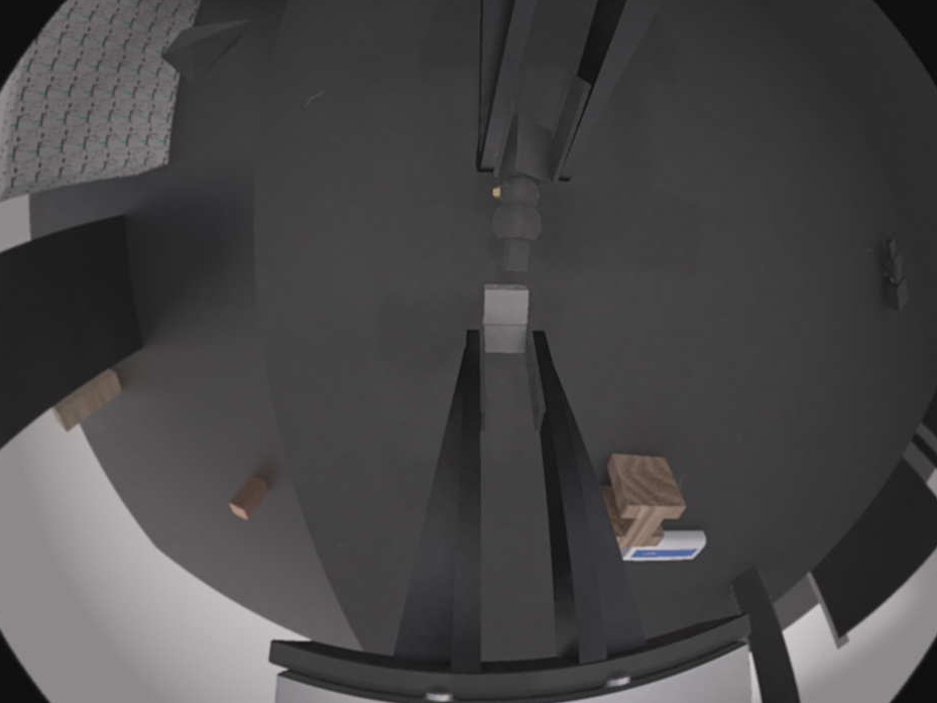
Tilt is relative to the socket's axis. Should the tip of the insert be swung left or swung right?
It should be swung right.
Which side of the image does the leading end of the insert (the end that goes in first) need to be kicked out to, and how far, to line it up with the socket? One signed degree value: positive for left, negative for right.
-3°
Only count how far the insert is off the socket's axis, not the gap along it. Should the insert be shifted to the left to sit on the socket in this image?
Yes
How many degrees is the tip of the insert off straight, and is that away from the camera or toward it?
9°, toward the camera
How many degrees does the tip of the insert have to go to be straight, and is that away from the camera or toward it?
9°, away from the camera
